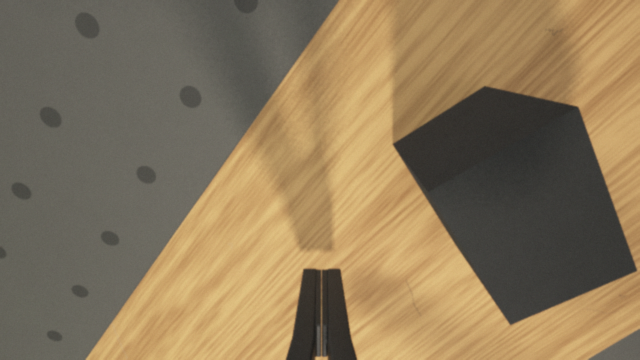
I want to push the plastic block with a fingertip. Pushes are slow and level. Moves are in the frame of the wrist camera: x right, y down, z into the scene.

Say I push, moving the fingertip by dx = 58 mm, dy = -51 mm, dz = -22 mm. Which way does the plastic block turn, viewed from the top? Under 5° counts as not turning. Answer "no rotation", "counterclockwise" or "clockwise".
clockwise

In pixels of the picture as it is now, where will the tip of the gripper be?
(498, 153)

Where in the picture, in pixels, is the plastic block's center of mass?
(496, 198)

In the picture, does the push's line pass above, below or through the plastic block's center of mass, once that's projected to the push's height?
Above it

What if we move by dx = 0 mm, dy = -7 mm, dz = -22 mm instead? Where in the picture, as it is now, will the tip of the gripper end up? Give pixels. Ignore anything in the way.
(322, 286)

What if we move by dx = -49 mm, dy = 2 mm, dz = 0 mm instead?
(200, 289)
